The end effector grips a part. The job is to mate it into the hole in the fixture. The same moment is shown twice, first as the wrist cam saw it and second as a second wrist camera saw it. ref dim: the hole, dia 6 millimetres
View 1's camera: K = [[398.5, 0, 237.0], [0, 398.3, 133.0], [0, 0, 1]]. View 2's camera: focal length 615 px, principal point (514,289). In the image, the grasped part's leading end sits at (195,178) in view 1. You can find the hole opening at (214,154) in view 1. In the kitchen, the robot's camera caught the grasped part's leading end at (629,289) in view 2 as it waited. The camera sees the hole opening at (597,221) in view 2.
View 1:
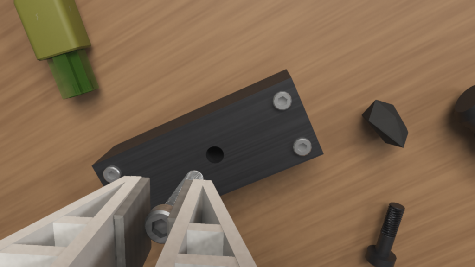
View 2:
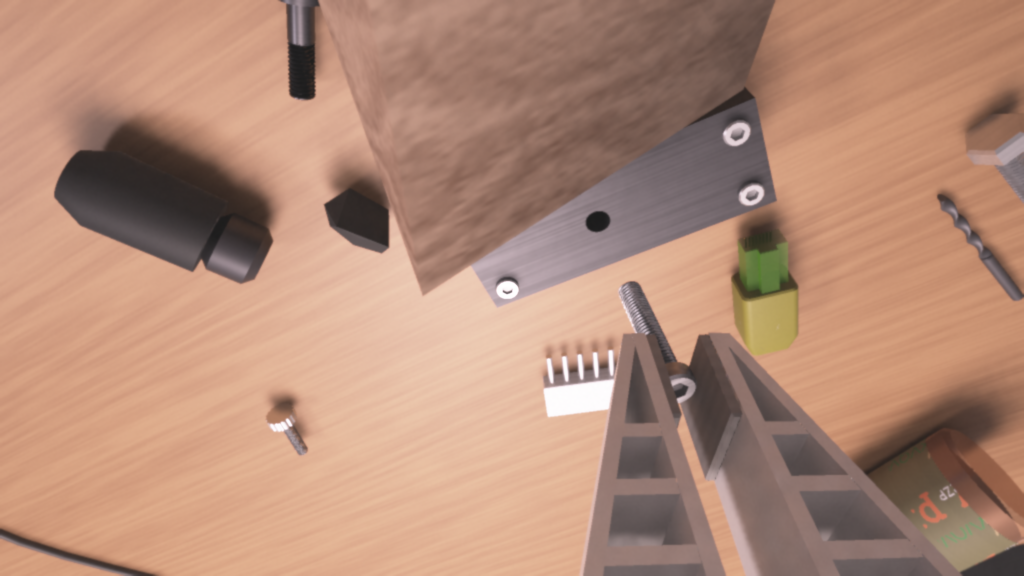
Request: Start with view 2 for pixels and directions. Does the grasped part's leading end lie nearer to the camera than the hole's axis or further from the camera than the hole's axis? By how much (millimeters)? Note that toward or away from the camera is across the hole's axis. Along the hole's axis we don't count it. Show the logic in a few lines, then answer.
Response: View 2: tip at (629,289), hole at (597,221)
View 1: tip at (195,178), hole at (214,154)
Let g be the gap along the axis, d the offset away from view 2's camera, and s the offset to the right in view 2
s ≈ 2.3 mm
In view 2 it looks 15.4 mm out along the axis: 0.55 g + 0.83 d - 0.01 s = 15.4
In view 1 it looks 7.8 mm out along the axis: 0.34 g - 0.75 d + 0.56 s = 7.8
Solving: g = 24.4 mm, d = 2.4 mm
Answer: 2.4 mm further
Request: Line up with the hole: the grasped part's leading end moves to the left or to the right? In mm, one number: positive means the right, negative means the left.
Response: -2.3
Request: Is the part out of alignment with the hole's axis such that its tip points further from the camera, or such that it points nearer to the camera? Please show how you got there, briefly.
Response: If it were straight, the part would be seen about 40° from end-on
It's seen about 43° from end-on
Its rear end leans 43 - 40 = 3° further from the camera, so its tip points nearer to the camera
Answer: nearer
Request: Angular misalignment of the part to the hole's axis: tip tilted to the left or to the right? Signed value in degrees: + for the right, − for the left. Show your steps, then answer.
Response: Tip at (629,289)
20 mm back along its center line: (660,357)
If it were straight, that would be at (650,356)
The difference has a component of 9.6 px to the right
At about 5.54 px/mm, that's 9.6 / 5.54 = 1.7 mm
Its rear end leans asin(1.7 / 20) = 5° that way, so its tip points to the left
Answer: -5
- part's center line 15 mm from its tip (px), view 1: (179,201)
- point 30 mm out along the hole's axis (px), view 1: (203,192)
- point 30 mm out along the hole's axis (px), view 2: (621,301)
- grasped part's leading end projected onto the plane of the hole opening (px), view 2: (609,226)
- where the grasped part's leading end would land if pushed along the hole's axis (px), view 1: (206,150)
